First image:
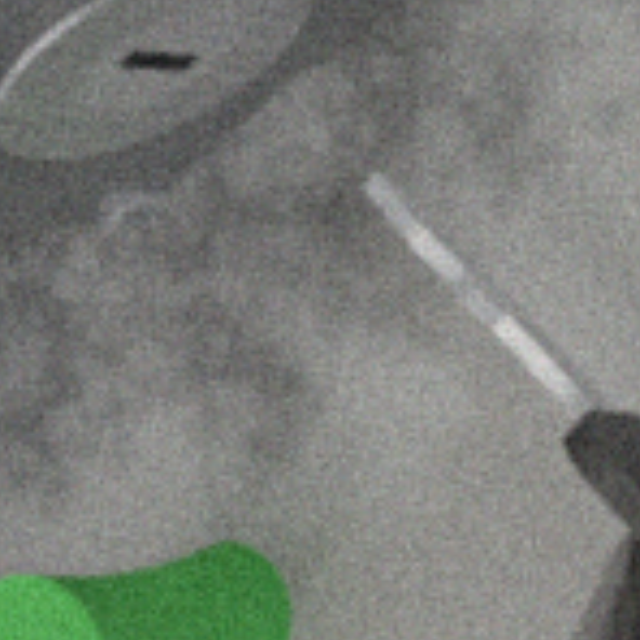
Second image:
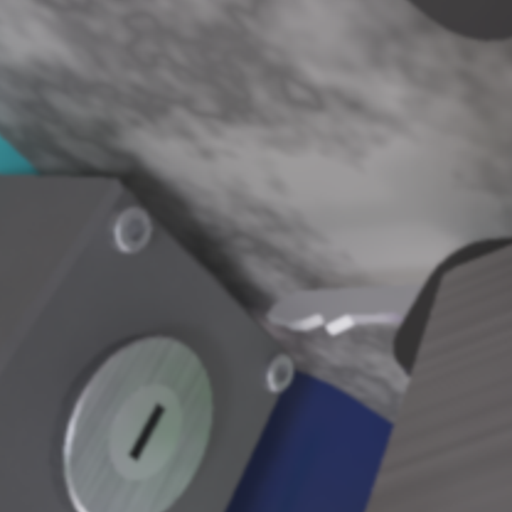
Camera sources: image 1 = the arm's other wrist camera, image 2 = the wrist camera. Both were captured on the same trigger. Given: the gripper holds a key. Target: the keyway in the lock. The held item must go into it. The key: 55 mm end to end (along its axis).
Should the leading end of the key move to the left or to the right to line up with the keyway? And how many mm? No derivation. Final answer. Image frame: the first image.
10 mm left
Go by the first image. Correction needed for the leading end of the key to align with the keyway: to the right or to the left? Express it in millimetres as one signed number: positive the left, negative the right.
10
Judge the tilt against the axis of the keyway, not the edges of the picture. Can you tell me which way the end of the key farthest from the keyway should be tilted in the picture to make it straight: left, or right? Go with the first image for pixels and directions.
Left
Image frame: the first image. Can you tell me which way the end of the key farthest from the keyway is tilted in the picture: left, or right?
Right
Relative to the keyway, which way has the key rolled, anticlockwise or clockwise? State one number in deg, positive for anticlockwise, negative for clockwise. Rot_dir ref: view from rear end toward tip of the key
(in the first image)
-11
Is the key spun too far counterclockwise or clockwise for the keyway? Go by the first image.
Clockwise
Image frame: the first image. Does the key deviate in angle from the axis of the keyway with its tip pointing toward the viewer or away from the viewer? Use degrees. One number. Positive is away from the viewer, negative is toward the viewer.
6
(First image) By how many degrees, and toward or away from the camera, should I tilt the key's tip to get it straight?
6 degrees, toward the camera.
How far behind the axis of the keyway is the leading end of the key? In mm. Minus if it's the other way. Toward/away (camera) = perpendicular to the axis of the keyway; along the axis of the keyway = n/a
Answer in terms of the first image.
20
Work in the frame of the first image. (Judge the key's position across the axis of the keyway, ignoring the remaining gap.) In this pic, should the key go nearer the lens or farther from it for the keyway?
Nearer
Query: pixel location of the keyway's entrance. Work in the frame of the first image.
(159, 61)
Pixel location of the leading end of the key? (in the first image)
(375, 181)
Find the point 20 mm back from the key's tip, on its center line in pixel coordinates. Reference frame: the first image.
(520, 336)
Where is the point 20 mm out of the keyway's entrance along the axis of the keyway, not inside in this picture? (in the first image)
(281, 263)
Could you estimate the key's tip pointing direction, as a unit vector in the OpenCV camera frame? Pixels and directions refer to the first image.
[-0.69, -0.69, 0.24]
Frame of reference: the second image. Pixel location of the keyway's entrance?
(147, 431)
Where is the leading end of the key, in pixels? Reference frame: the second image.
(273, 314)
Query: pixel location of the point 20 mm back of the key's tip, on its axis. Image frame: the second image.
(363, 310)
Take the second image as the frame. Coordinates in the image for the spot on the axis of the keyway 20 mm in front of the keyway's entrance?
(250, 451)
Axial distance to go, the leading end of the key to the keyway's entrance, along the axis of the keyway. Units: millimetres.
11 mm
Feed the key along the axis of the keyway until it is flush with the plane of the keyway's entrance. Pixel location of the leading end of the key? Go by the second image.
(219, 308)
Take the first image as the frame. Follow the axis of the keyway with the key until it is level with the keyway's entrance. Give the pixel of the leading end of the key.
(313, 80)
